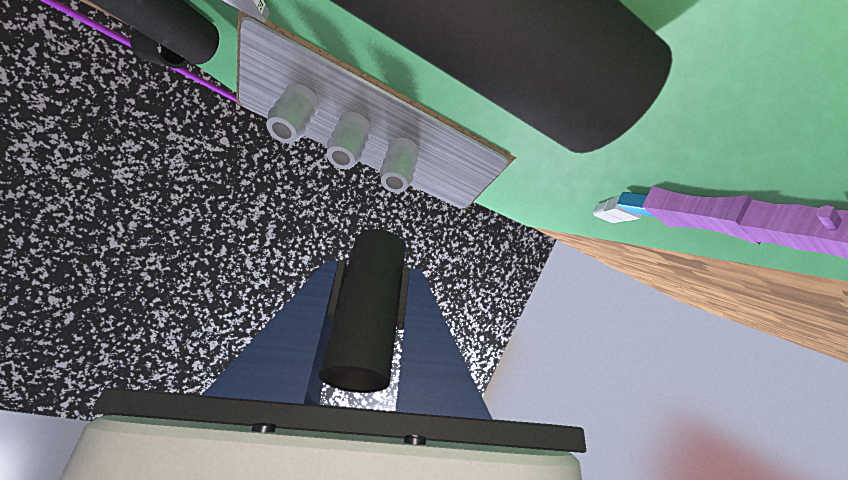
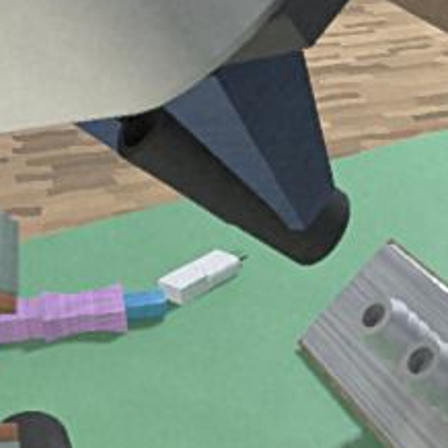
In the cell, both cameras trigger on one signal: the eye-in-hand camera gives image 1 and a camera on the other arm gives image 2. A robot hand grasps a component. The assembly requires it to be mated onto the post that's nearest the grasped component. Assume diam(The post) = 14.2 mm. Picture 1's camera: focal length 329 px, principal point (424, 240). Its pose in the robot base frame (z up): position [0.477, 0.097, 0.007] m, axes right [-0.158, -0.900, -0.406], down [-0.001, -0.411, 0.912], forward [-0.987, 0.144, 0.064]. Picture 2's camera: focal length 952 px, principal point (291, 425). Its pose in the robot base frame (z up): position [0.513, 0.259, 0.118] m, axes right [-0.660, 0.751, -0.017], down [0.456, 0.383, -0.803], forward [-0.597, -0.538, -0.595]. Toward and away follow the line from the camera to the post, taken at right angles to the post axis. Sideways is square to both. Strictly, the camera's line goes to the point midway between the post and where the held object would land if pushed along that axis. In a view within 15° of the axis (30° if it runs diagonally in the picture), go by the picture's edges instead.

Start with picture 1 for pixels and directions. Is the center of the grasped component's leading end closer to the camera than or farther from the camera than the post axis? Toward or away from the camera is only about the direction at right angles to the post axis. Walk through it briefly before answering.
Picture 1: leading end at (380, 246), post at (394, 183)
Picture 2: leading end at (321, 228), post at (373, 315)
Let g be the gap along the axis, d the offset away from picture 1's camera, and s the offset to the right in picture 1
s ≈ 1.4 mm
In picture 1 it looks 24.2 mm out along the axis: 0.71 g + 0.71 d - 0.01 s = 24.2
In picture 2 it looks -6.9 mm across the axis (down is positive): -0.99 d + 0.17 s = -6.9
Solving: g = 26.9 mm, d = 7.2 mm
Answer: farther

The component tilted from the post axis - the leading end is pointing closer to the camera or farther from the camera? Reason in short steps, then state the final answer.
If it were straight, the component would be seen about 56° from end-on
It's seen about 49° from end-on
Its back end leans 56 - 49 = 7° closer to the camera, so its leading end points farther from the camera
Answer: farther

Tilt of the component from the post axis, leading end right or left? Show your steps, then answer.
Leading end at (380, 246)
30 mm back along its center line: (366, 317)
If it were straight, that would be at (359, 321)
The difference has a component of 5.8 px right
At about 3.17 px/mm, that's 5.8 / 3.17 = 1.8 mm
Its back end leans asin(1.8 / 30) = 3° that way, so its leading end points left
Answer: left

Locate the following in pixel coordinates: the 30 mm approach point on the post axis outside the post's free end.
(377, 241)

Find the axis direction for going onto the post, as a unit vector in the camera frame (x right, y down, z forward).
[0.14, -0.79, 0.59]

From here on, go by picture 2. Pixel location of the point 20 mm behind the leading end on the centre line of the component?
(255, 186)

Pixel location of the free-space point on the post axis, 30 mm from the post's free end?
(298, 248)

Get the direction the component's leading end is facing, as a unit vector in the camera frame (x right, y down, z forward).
[0.73, 0.33, 0.60]

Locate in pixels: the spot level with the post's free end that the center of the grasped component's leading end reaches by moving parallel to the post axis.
(387, 289)

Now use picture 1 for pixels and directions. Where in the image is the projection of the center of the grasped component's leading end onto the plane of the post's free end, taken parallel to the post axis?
(394, 195)
